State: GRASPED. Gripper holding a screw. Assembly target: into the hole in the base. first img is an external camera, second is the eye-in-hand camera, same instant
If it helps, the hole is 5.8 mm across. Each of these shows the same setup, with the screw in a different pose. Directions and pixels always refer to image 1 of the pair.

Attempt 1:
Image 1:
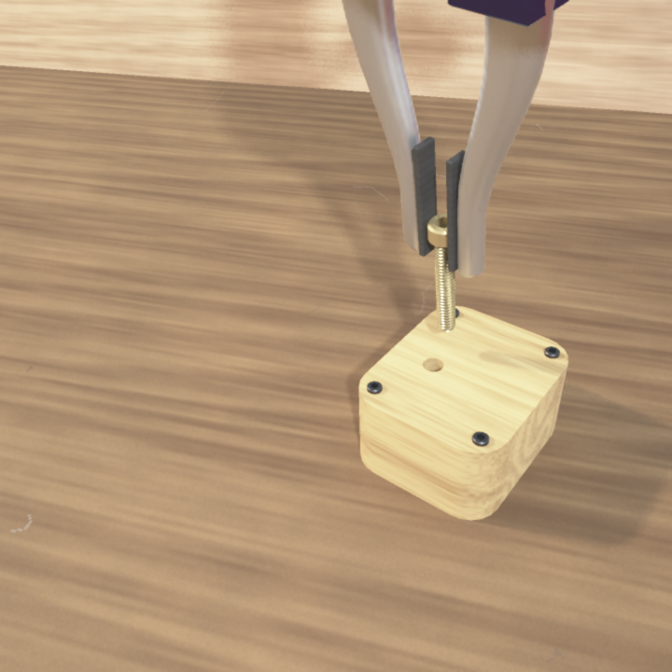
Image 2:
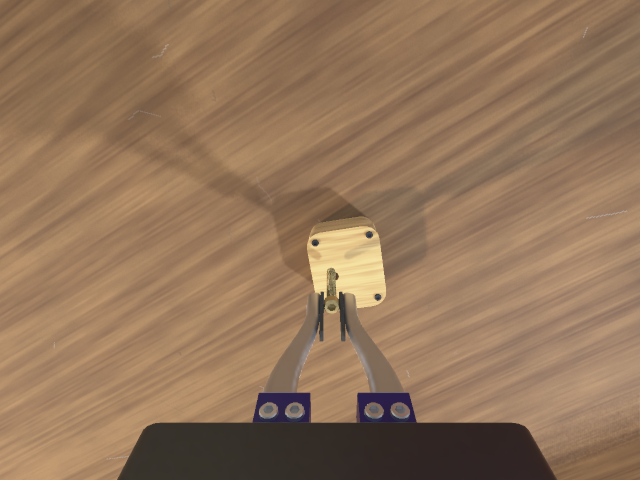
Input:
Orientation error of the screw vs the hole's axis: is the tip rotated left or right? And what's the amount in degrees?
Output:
right, 4°
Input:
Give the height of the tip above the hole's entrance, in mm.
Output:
8.6 mm

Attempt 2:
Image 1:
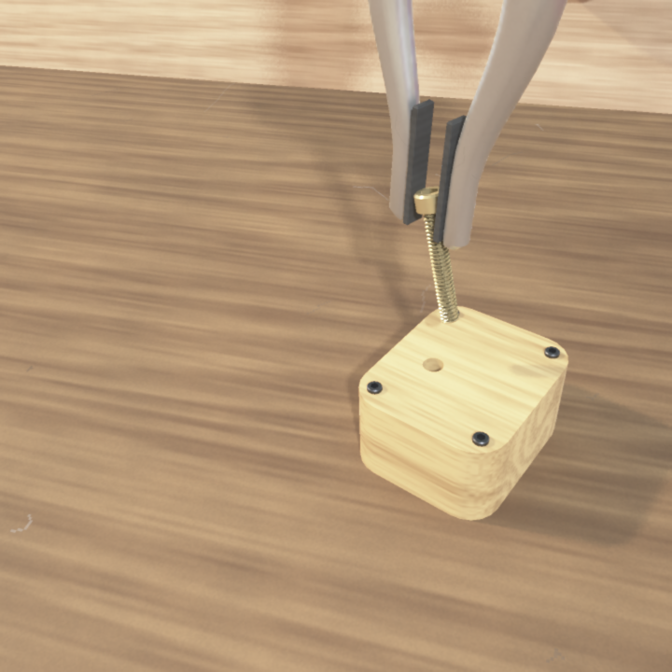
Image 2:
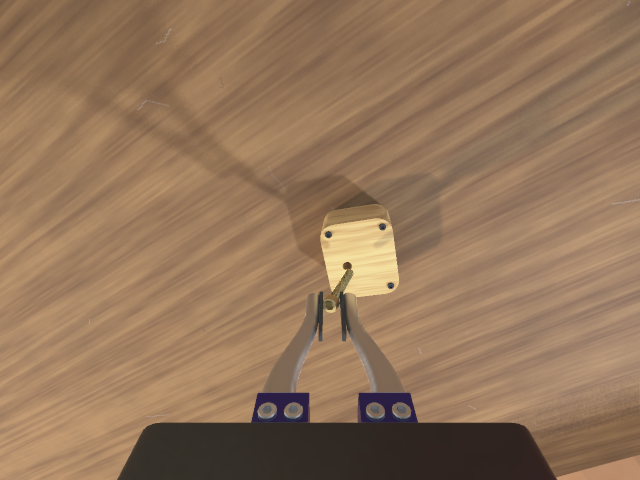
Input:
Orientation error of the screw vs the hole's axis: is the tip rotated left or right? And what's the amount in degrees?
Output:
right, 12°
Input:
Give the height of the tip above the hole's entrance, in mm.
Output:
14.3 mm

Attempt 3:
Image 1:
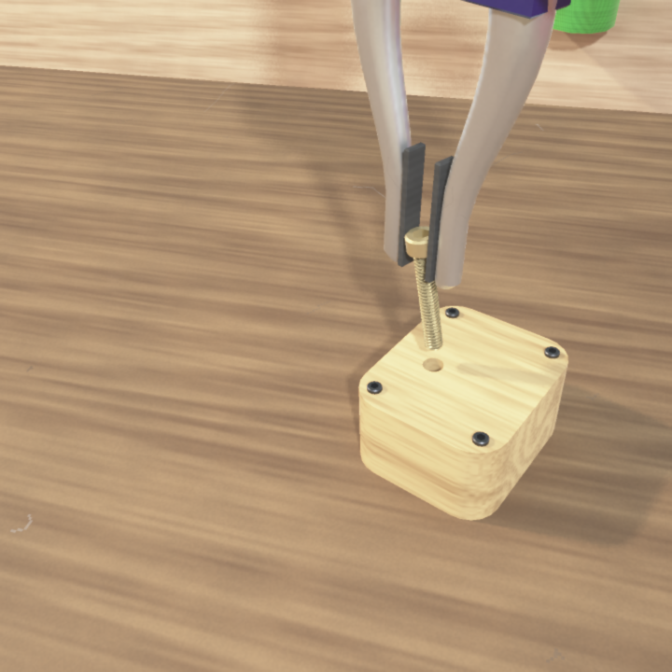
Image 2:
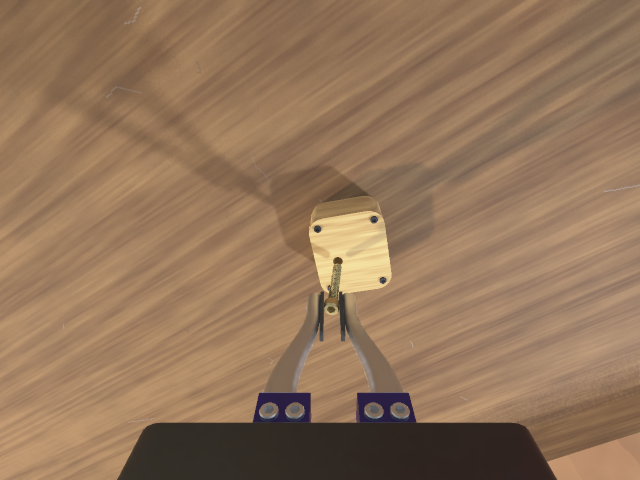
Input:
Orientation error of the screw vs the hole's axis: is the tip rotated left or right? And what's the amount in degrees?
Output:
right, 8°
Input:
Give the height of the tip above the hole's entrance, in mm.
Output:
6.5 mm

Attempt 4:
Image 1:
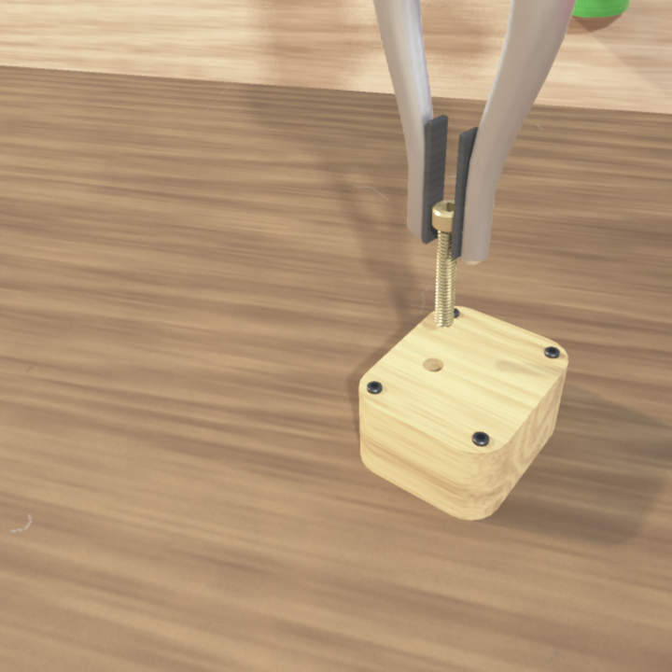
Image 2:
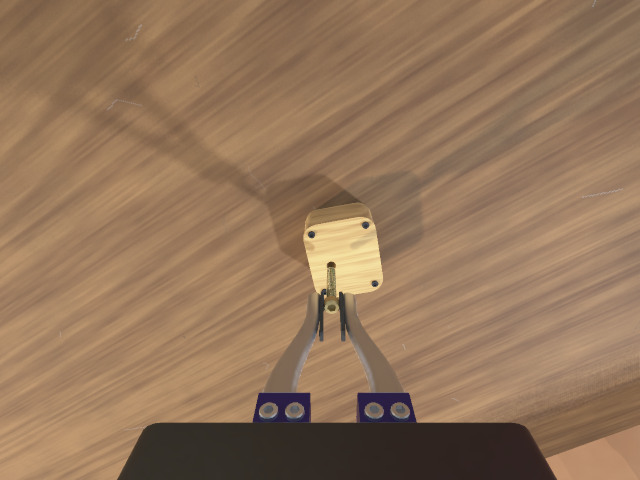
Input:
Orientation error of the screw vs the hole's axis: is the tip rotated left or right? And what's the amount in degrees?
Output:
right, 1°
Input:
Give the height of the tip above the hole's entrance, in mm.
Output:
12.1 mm

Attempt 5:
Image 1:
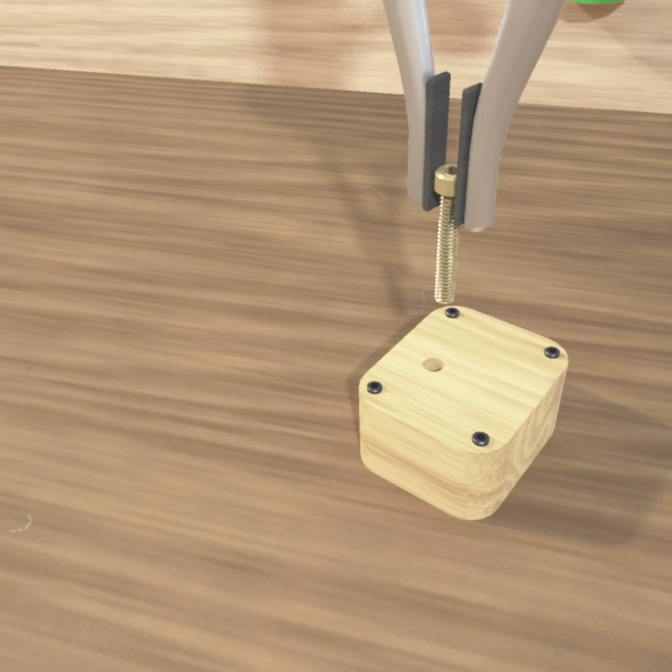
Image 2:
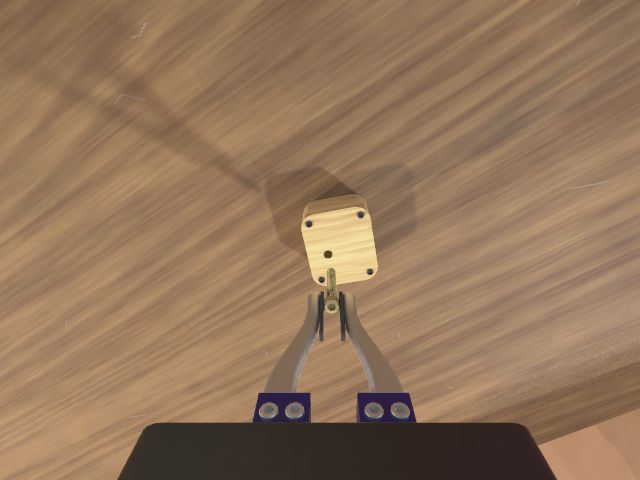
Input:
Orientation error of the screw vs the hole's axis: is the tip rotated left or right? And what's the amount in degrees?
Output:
0°
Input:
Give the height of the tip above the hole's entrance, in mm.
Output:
22.7 mm
